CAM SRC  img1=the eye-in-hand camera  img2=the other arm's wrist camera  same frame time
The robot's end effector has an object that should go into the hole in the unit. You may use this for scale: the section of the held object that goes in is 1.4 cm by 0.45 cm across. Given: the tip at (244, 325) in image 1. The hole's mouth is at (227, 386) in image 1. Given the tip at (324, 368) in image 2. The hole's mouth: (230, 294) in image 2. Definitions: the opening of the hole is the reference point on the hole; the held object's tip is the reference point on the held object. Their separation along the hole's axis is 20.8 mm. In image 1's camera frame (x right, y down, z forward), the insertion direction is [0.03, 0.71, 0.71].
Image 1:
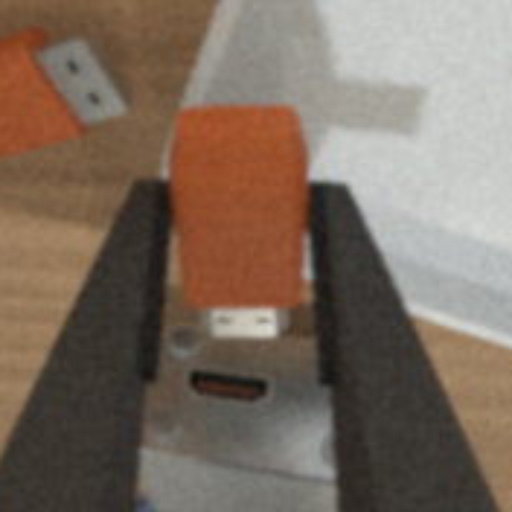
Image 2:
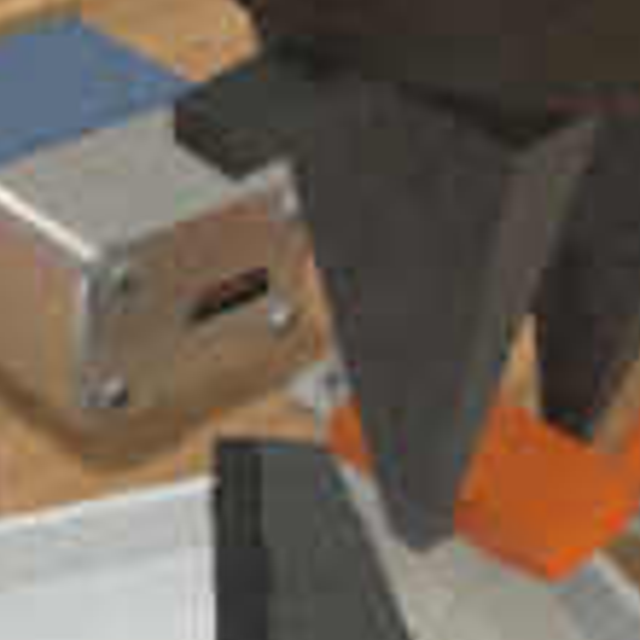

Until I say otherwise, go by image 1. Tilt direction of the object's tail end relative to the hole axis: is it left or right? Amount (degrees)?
left, 2°

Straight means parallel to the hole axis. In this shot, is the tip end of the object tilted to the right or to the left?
It's tilted to the right.

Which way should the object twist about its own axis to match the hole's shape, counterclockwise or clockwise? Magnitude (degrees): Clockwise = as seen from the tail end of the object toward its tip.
clockwise, 8°

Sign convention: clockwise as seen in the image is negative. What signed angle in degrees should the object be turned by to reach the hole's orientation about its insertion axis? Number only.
-8

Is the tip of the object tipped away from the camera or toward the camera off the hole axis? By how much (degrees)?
toward, 1°

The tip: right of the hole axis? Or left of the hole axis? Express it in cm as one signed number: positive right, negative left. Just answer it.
0.29
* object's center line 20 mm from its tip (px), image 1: (241, 242)
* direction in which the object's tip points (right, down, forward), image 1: [0.06, 0.72, 0.69]
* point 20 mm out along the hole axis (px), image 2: (337, 361)
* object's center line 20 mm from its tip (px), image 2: (444, 443)
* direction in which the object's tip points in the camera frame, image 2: [-0.64, -0.48, 0.60]
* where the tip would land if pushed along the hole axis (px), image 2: (214, 297)
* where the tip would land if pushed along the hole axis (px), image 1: (243, 391)

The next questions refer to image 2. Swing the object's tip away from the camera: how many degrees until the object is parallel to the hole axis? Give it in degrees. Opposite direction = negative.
2
